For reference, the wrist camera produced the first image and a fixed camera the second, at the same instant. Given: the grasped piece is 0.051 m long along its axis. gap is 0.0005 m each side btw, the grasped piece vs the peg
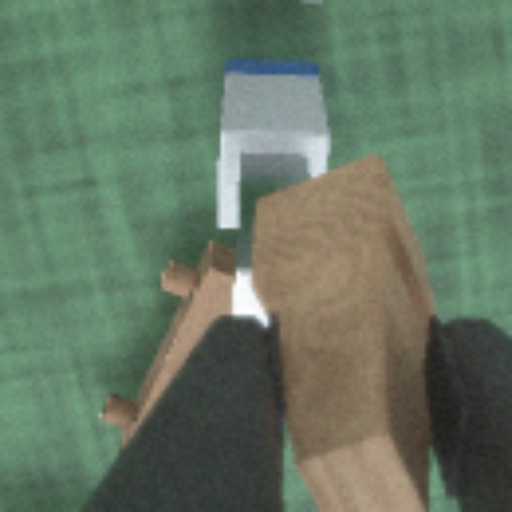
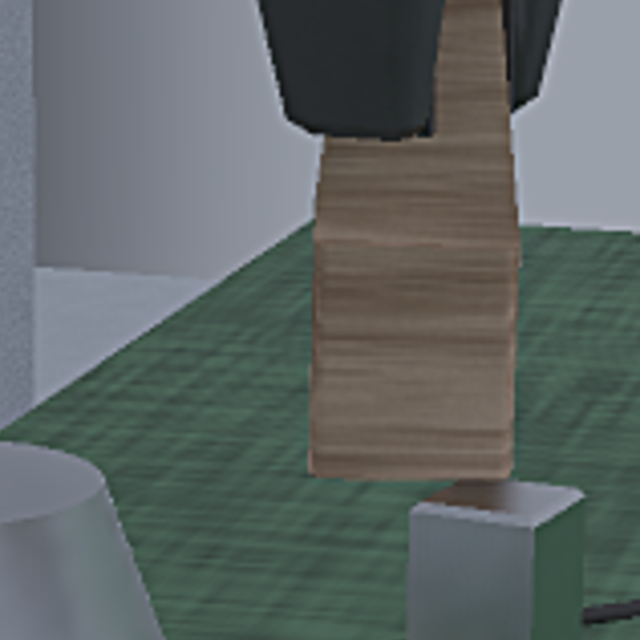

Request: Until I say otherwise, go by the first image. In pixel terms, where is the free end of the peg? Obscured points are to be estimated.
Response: x=277, y=310
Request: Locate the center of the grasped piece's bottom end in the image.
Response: x=341, y=232
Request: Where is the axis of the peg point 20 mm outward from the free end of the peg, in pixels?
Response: x=280, y=394
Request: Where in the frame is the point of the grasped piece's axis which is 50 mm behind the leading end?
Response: x=362, y=487
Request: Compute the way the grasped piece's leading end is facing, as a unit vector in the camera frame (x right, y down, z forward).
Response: [0.01, -0.47, 0.88]
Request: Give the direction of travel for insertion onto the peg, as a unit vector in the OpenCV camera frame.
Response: [-0.02, -0.44, 0.90]
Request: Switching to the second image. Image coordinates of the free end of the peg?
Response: x=499, y=495
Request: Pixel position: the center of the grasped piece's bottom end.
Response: x=408, y=451
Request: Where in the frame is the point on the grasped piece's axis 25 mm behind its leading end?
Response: x=417, y=172
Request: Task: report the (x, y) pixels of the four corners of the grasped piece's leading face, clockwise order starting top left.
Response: x=309, y=421, x=502, y=425, x=511, y=482, x=308, y=479
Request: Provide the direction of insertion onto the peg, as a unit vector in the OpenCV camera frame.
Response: [-0.06, 0.98, 0.21]
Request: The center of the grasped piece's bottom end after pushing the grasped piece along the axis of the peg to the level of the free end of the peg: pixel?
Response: x=408, y=457
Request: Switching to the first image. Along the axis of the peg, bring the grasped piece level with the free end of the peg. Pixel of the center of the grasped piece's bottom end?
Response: x=341, y=230
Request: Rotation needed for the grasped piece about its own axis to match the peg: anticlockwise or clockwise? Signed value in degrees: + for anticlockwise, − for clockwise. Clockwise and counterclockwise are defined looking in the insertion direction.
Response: -26
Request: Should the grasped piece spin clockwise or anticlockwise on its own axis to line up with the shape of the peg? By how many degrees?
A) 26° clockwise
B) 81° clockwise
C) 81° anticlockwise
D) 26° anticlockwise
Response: A
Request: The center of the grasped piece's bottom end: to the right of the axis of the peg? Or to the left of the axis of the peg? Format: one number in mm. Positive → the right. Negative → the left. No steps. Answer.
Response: 9
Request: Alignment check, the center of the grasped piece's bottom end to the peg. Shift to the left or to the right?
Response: Left
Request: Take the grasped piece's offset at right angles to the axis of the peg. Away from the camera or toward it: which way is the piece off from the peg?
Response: toward
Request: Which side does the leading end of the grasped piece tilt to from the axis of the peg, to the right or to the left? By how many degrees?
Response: Right, 2°
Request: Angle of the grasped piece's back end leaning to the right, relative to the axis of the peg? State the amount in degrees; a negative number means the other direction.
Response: -2
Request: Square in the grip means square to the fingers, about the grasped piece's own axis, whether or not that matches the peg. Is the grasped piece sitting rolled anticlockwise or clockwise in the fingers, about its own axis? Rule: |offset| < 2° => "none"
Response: Anticlockwise
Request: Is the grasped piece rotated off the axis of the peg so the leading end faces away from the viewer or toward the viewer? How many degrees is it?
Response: Toward, 1°
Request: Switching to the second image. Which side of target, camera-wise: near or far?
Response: Far.
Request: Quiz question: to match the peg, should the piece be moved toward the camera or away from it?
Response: Toward it
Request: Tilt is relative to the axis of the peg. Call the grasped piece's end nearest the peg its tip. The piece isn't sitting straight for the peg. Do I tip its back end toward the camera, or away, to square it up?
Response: Away
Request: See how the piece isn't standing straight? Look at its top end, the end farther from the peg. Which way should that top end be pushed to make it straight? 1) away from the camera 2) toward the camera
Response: 1
